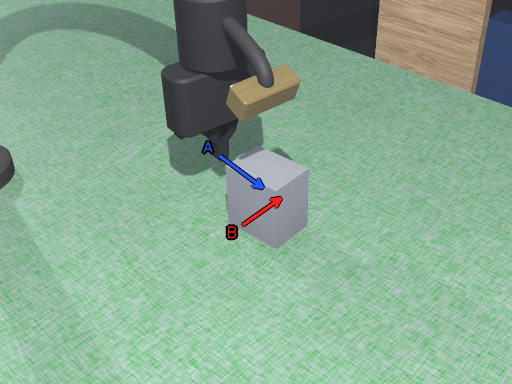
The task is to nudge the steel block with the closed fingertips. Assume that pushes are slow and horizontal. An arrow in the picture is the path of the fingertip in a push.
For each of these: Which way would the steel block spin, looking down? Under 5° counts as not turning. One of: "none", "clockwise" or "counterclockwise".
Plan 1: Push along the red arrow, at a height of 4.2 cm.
counterclockwise
